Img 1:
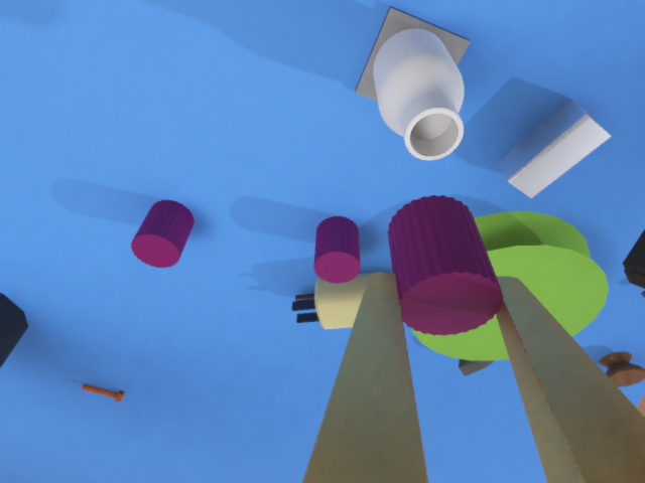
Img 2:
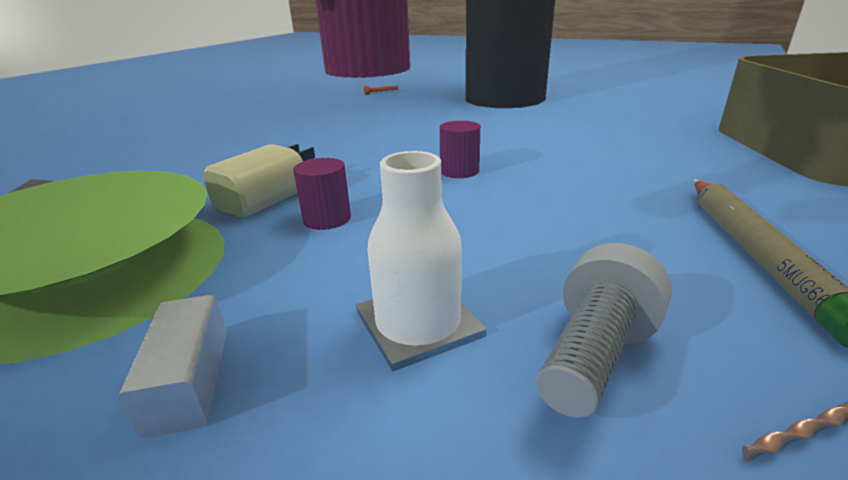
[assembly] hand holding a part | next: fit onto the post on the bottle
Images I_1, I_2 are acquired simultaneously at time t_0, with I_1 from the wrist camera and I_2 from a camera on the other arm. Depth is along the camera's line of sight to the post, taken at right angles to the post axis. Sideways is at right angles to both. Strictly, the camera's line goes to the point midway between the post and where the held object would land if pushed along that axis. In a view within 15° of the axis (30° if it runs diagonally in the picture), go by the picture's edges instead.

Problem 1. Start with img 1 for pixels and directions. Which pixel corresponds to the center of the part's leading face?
(429, 229)
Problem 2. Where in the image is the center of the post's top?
(433, 135)
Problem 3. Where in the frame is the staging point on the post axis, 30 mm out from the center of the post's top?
(454, 194)
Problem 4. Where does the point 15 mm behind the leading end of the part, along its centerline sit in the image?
(439, 266)
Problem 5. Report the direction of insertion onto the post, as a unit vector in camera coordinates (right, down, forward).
[0.03, -0.68, 0.73]
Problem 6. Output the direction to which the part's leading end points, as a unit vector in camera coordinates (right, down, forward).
[0.03, -0.68, 0.73]
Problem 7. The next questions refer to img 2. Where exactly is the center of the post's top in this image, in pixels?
(410, 160)
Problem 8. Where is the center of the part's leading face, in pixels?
(368, 69)
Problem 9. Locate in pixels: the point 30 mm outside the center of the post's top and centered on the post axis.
(404, 47)
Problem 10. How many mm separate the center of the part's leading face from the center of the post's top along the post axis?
22.7 mm
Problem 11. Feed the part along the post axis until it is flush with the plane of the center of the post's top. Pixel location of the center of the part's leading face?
(374, 146)
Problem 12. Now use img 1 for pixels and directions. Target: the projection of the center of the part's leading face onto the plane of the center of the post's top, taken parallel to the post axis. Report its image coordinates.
(418, 184)
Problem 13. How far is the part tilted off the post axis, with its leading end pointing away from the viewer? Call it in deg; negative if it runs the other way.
0
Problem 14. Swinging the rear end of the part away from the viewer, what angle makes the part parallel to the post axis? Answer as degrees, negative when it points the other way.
0
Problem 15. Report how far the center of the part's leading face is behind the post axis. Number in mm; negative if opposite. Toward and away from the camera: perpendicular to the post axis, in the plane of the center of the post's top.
+15.4
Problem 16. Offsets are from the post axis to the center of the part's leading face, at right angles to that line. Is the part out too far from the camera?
Yes
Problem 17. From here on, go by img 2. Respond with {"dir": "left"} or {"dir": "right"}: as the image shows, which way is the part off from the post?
{"dir": "left"}
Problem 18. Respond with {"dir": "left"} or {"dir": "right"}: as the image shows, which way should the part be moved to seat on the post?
{"dir": "right"}
